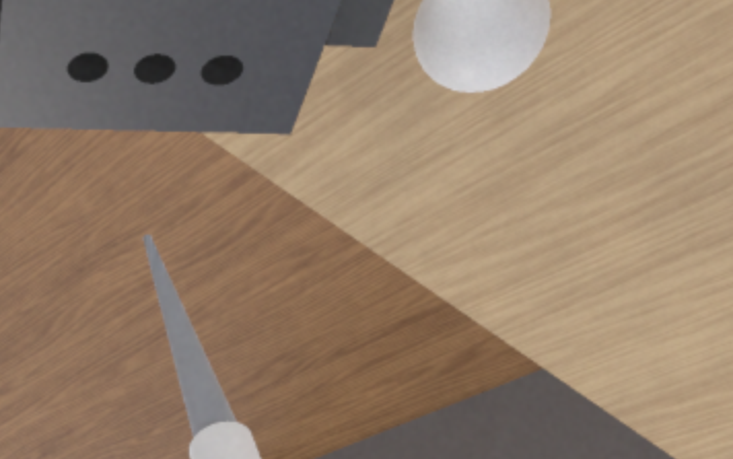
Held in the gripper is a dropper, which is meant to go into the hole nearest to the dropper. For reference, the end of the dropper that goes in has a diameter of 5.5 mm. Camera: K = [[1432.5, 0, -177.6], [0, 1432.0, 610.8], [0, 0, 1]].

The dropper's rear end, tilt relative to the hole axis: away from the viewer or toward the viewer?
toward
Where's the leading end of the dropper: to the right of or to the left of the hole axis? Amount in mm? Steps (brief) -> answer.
Tip at (147, 237), hole at (154, 69)
Gap along the axis ≈ 29.9 mm
Pushed straight in, it lands at (142, 68)
Its miss has a component of 12.2 px to the left
Scale that way ≈ 7.08 px/mm
Offset = 12.2 / 7.08 = 1.7 mm
Final answer: 1.7 mm left
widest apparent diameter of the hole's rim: 43 px
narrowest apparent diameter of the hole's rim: 29 px
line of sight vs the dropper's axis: 37 degrees
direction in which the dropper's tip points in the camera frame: [-0.06, -0.75, 0.66]
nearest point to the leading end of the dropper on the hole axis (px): (159, 238)
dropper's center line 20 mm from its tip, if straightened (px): (150, 361)
